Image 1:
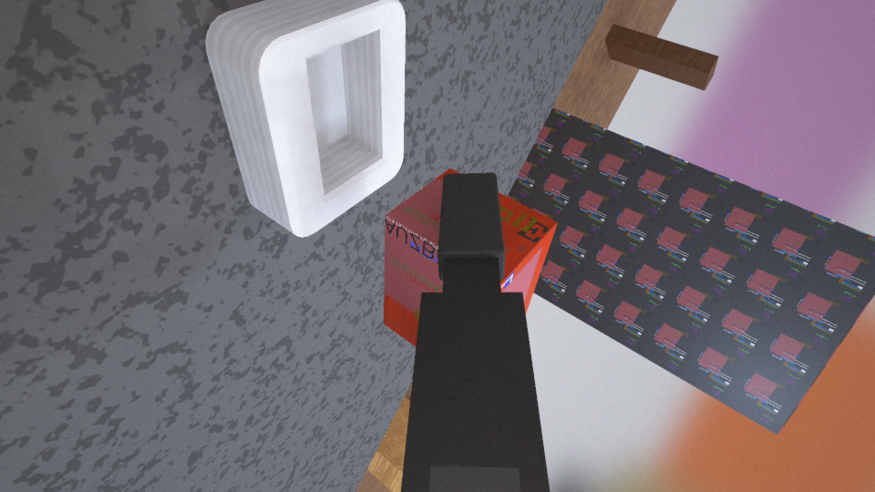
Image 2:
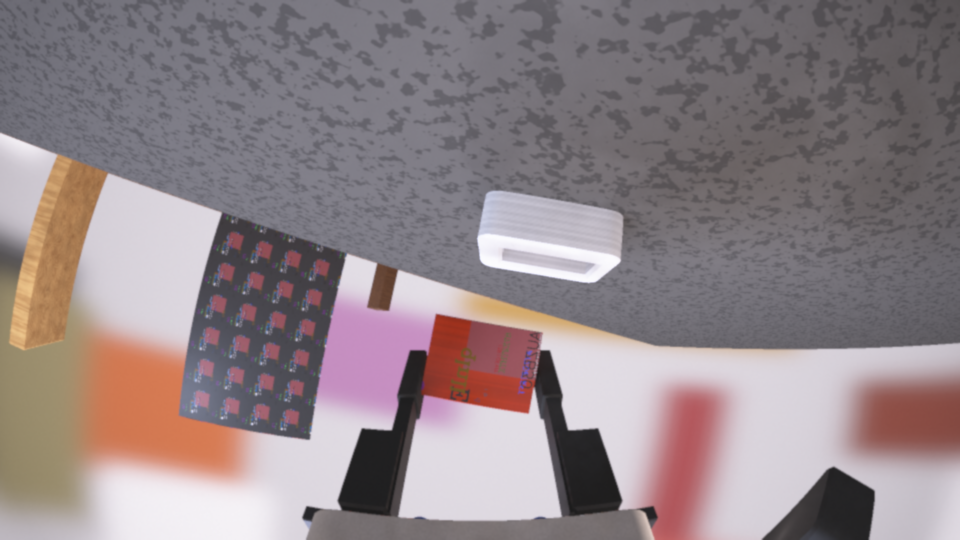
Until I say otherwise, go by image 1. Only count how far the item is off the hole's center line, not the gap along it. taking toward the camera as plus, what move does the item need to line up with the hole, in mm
+8.0 mm
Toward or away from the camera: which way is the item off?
Away from the camera
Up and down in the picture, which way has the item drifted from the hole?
Down
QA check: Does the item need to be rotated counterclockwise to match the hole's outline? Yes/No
Yes
